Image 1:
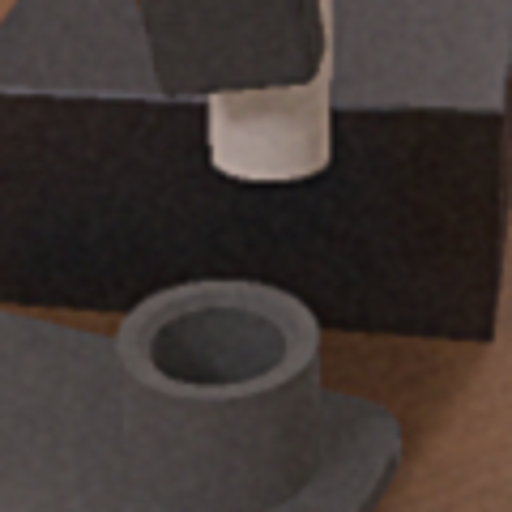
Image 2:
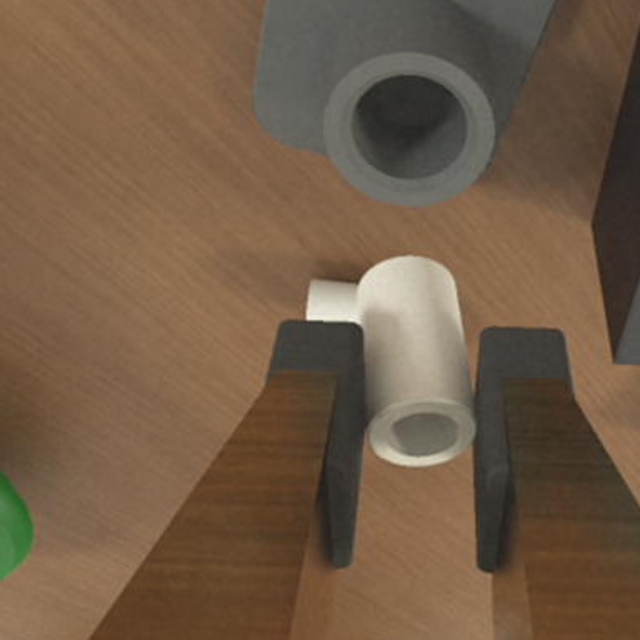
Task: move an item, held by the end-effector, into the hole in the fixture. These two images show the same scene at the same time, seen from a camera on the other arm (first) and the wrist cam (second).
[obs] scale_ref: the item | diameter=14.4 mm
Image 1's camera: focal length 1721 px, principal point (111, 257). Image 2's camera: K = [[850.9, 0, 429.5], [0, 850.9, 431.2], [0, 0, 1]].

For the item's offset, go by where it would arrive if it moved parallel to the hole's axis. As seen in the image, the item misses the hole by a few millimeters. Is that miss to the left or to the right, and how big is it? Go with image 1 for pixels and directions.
To the right, 8.1 mm
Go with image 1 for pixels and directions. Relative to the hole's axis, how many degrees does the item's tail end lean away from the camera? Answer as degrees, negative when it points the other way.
6.2
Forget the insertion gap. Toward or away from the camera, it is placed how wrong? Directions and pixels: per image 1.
Too much toward the camera
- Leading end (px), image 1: (269, 156)
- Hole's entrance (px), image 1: (216, 336)
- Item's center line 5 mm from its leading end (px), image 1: (270, 119)
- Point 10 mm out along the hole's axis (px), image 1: (212, 275)
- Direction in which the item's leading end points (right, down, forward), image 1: [0.04, 0.89, 0.45]
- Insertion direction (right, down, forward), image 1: [0.08, 0.84, 0.54]
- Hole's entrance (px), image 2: (408, 135)
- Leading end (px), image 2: (406, 294)
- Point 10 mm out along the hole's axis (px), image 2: (406, 172)
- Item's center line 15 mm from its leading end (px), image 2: (415, 371)
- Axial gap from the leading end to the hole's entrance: 28.0 mm
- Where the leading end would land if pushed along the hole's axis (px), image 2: (412, 179)
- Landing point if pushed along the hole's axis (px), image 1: (277, 338)
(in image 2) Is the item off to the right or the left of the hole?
It's off to the right.
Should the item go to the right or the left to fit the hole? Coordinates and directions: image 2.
It should go to the left.
